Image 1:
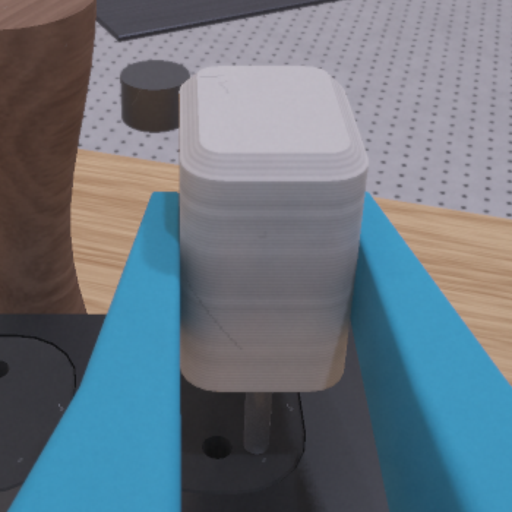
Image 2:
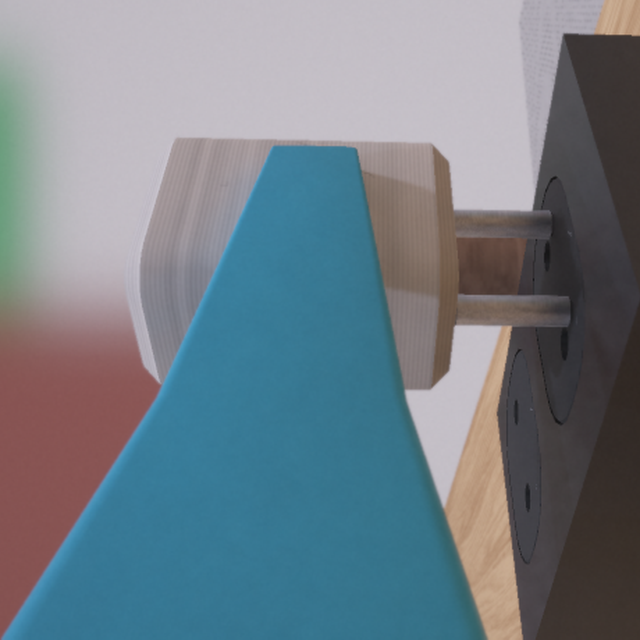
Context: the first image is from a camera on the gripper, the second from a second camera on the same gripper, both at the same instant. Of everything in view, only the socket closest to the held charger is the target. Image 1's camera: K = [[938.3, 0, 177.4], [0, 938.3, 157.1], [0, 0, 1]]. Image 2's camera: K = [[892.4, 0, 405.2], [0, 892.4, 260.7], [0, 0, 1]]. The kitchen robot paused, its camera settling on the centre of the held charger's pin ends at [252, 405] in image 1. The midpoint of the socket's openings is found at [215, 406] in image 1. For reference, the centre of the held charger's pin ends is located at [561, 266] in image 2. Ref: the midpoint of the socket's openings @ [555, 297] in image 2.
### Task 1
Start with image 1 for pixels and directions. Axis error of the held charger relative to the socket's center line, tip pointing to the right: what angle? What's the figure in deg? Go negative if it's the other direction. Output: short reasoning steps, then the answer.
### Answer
Tip at [252, 405]
50 mm back along its center line: [265, 167]
If it were straight, that would be at [265, 167]
The difference has a component of 0.0 px to the right
At about 6.55 px/mm, that's 0.0 / 6.55 = 0.0 mm
Its rear end leans asin(0.0 / 50) = 0° that way
Answer: 0
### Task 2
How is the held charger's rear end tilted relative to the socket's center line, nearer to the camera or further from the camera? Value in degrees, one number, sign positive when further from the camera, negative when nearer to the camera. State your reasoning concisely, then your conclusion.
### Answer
Tip at [252, 405]
50 mm back along its center line: [265, 167]
If it were straight, that would be at [265, 167]
The difference has a component of 0.0 px nearer to the camera
At about 3.35 px/mm, that's 0.0 / 3.35 = 0.0 mm
Its rear end leans asin(0.0 / 50) = 0° that way
Answer: 0
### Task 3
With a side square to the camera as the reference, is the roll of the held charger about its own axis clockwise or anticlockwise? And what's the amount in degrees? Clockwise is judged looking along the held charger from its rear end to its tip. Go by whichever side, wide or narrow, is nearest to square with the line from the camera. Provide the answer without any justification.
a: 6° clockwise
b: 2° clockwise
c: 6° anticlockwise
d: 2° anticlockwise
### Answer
c
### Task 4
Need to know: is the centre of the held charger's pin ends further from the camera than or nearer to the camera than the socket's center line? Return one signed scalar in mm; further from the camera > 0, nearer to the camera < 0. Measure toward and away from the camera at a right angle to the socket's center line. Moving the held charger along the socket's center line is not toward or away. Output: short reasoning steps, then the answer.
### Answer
Image 1: tip at [252, 405], socket at [215, 406]
Image 2: tip at [561, 266], socket at [555, 297]
Let g be the gap along the axis, d the offset away from image 1's camera, and s the offset to the right in image 1
s ≈ 6.6 mm
In image 1 it looks 0.4 mm out along the axis: 0.7 g + 0.71 d - 0.02 s = 0.4
In image 2 it looks -0.8 mm out along the axis: 0.98 g + 0.13 d - 0.16 s = -0.8
Solving: g = 0.2 mm, d = 0.6 mm
Answer: 0.6
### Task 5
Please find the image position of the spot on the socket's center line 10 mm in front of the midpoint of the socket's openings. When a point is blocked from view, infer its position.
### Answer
[216, 364]
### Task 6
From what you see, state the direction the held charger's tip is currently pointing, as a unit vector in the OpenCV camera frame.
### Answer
[0.00, 0.86, 0.51]
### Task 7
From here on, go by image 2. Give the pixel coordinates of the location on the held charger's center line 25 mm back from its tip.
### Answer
[394, 263]
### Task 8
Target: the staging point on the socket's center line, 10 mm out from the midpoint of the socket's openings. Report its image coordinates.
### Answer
[491, 296]
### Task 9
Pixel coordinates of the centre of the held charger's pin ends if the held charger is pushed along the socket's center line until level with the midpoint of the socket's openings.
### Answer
[562, 266]
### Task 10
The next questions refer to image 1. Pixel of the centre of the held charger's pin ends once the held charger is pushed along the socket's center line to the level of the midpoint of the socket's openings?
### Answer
[252, 406]
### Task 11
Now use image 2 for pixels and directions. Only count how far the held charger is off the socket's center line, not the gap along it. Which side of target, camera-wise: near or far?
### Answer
Near.
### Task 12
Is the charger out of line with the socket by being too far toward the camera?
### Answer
Yes
